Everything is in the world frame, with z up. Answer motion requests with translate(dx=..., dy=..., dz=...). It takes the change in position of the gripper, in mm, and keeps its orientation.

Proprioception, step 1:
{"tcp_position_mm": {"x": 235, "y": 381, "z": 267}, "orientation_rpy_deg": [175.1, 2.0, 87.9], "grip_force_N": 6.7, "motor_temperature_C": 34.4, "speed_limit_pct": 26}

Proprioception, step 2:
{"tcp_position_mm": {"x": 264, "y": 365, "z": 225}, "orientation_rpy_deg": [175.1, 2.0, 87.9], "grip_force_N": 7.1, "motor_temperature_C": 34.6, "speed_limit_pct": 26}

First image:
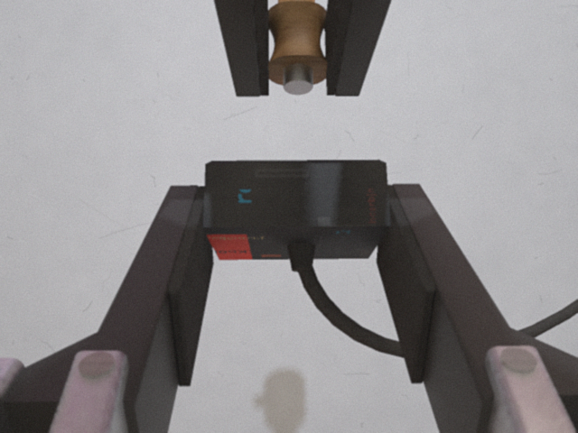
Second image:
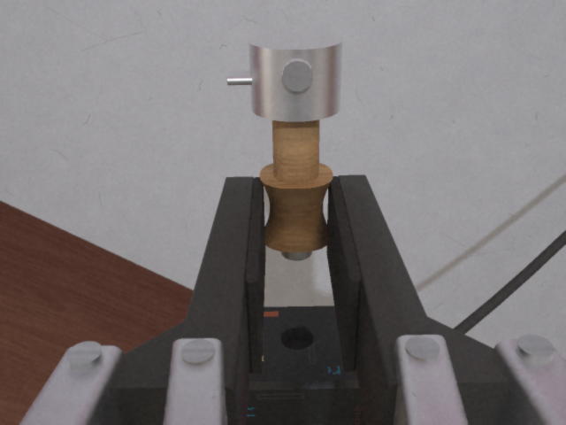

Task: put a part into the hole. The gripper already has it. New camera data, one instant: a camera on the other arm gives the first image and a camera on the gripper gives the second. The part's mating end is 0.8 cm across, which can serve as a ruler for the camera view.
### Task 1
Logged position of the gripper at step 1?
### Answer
{"x": 235, "y": 381, "z": 267}

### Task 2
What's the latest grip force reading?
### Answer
7.1 N
